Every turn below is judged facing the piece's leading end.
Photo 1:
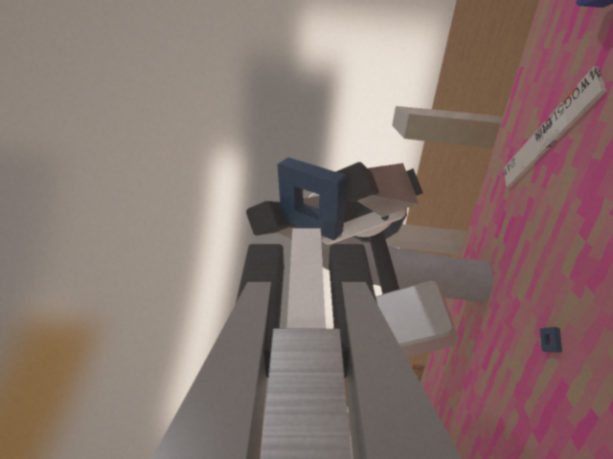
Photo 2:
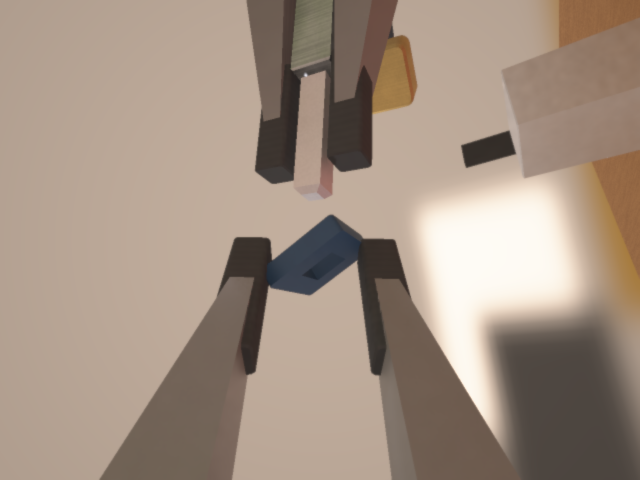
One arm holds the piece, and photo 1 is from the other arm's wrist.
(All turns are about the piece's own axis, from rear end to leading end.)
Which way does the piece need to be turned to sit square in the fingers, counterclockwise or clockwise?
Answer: counterclockwise
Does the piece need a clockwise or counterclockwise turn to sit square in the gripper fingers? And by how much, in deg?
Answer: counterclockwise, 30°
